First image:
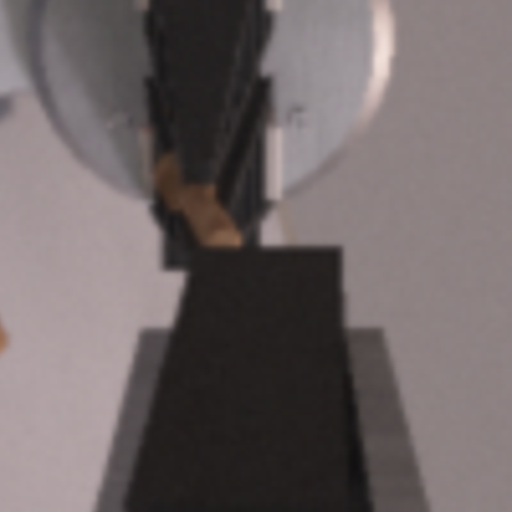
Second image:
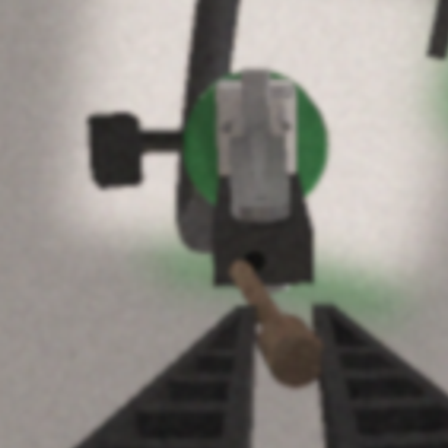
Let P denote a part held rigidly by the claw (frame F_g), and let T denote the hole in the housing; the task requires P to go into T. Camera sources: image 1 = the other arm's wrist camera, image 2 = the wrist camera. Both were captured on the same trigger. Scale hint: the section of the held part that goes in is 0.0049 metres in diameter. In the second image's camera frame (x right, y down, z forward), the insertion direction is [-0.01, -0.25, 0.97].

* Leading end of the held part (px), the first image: [222, 243]
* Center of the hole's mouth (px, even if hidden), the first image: [275, 343]
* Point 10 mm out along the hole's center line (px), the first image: [278, 313]
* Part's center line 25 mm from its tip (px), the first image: [205, 214]
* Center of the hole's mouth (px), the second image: [254, 261]
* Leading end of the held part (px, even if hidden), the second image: [239, 270]
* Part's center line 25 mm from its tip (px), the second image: [254, 293]
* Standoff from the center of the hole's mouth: 26.4 mm
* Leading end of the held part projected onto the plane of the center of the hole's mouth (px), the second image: [240, 235]
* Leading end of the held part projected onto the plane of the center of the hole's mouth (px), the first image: [207, 313]

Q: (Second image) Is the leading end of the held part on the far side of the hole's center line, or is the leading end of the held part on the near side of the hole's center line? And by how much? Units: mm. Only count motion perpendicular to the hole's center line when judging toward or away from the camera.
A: 7.8 mm to the near side

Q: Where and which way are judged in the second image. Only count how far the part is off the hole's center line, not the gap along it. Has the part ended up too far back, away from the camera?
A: No

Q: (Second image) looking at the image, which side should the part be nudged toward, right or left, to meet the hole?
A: right

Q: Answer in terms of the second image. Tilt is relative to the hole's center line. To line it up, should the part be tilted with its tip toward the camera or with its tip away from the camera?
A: Tilt it 10° with its tip toward the camera.

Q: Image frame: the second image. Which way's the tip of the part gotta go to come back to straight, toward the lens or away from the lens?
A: Toward

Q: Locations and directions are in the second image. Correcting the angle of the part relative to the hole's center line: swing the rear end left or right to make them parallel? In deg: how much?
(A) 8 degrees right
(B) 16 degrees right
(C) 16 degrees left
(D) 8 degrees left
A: D

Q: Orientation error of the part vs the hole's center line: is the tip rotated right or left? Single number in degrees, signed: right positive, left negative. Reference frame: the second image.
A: -8

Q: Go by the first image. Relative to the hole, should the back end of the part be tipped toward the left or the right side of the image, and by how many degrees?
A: Toward the right side, 8 degrees

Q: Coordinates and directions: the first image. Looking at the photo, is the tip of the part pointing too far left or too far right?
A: It's pointing too far right.
